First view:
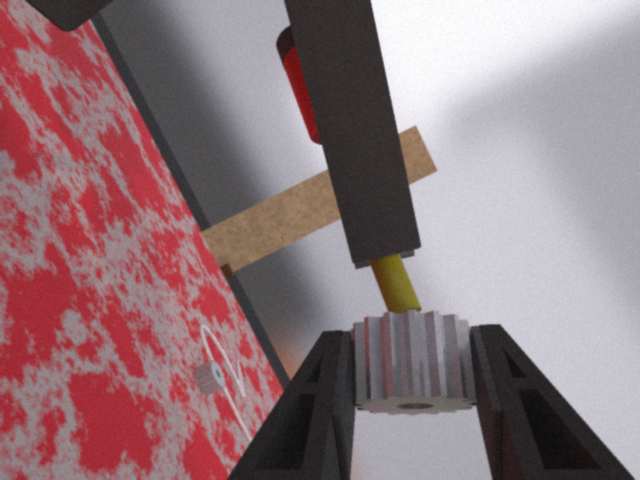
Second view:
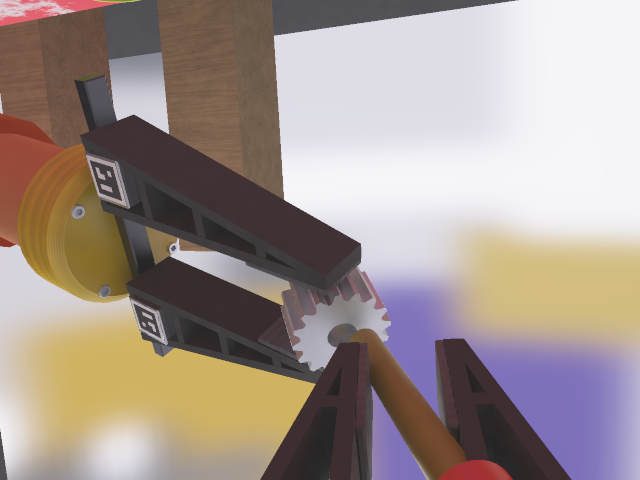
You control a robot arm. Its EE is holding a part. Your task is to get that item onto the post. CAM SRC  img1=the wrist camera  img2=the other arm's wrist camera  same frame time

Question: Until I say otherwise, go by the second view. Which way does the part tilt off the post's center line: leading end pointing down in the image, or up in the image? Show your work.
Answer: Leading end at (342, 335)
10 mm back along its center line: (332, 313)
If it were straight, that would be at (334, 321)
The difference has a component of 9.4 px up in the image
At about 3.23 px/mm, that's 9.4 / 3.23 = 2.9 mm
Its tail end leans asin(2.9 / 10) = 17° that way, so its leading end points down in the image
=> Down
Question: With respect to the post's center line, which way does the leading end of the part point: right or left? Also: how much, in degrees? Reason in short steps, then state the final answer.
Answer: Leading end at (342, 335)
10 mm back along its center line: (332, 313)
If it were straight, that would be at (334, 321)
The difference has a component of 1.8 px left
At about 3.36 px/mm, that's 1.8 / 3.36 = 0.5 mm
Its tail end leans asin(0.5 / 10) = 3° that way, so its leading end points right
=> 3 deg right
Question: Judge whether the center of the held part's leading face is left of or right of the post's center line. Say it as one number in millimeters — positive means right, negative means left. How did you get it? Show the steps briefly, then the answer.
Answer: Leading end at (342, 335), post at (364, 342)
Gap along the axis ≈ 4.9 mm
Pushed straight on, it lands at (346, 343)
Its miss has a component of 17.8 px left
Scale that way ≈ 3.64 px/mm
Offset = 17.8 / 3.64 = 4.9 mm
=> -4.9
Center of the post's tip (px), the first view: (406, 314)
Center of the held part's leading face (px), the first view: (409, 328)
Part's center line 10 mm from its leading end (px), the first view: (412, 370)
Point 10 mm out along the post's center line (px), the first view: (421, 351)
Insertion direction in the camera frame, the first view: [-0.28, -0.84, 0.46]
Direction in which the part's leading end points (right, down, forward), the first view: [0.01, -0.89, 0.45]
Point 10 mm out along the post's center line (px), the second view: (354, 328)
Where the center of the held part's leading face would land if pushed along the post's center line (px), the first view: (402, 309)
